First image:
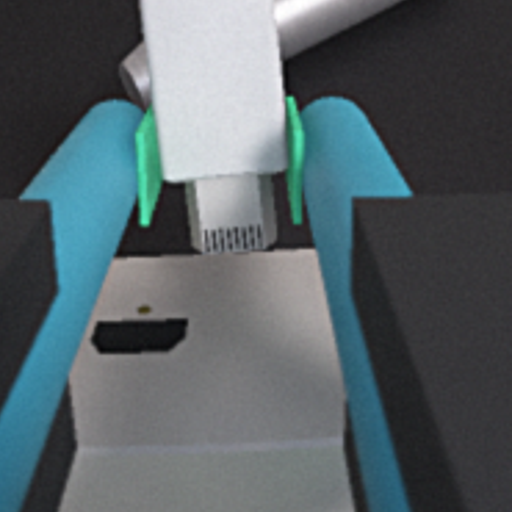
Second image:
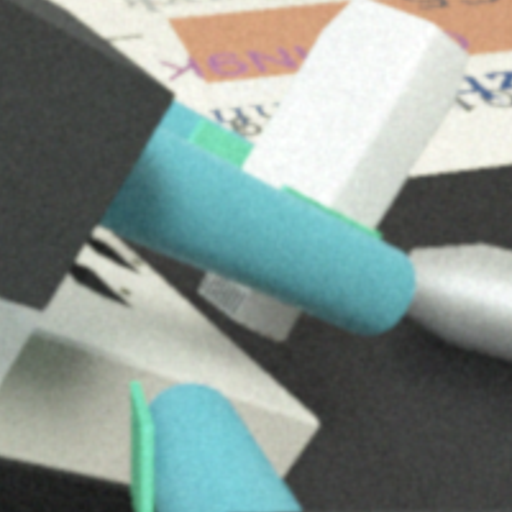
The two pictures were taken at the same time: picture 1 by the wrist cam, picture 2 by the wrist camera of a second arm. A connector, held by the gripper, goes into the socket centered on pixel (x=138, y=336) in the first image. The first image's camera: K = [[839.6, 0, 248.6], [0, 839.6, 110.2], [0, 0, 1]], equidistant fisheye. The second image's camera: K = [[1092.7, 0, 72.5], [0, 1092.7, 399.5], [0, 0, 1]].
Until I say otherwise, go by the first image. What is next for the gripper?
Swing the connector's tail end 2.6° right, pivoting on its tip. Move the connector 15.2 mm left and 15.5 mm to the near side. Then push it straight in.
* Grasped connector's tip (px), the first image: (235, 241)
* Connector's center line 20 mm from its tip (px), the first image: (220, 113)
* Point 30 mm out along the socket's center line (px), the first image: (115, 123)
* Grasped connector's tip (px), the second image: (235, 313)
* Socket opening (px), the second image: (88, 278)
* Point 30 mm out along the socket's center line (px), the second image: (194, 99)
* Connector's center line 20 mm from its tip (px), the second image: (308, 195)
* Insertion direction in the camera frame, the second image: [-0.50, 0.81, 0.31]
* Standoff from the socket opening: 6.8 mm
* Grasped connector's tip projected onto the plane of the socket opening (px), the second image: (211, 351)
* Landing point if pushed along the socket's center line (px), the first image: (238, 282)
